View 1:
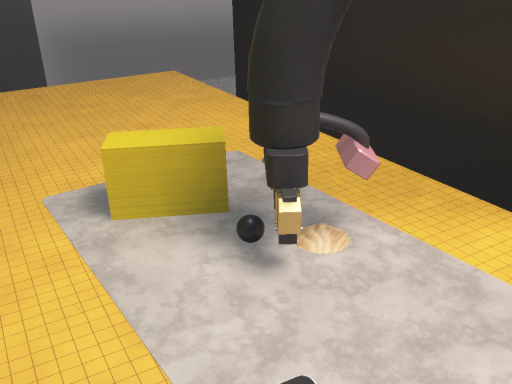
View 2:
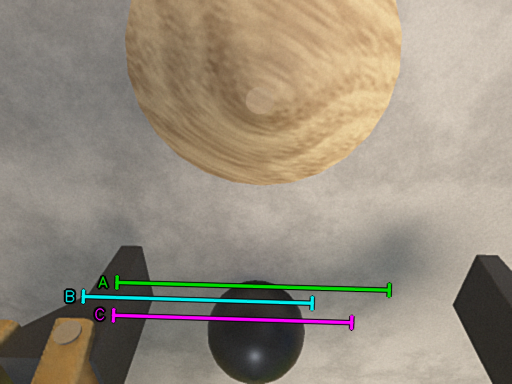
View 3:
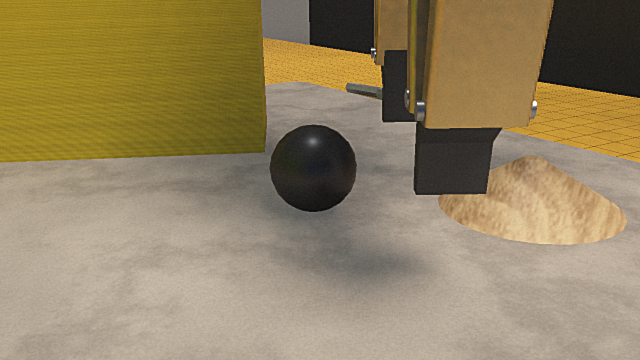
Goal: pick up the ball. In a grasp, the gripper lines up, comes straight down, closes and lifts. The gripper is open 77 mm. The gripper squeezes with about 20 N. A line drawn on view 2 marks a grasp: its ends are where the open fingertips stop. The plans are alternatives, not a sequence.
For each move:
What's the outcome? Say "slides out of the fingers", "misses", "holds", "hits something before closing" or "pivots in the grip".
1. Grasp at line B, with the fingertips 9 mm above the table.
holds
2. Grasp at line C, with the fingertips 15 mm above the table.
holds
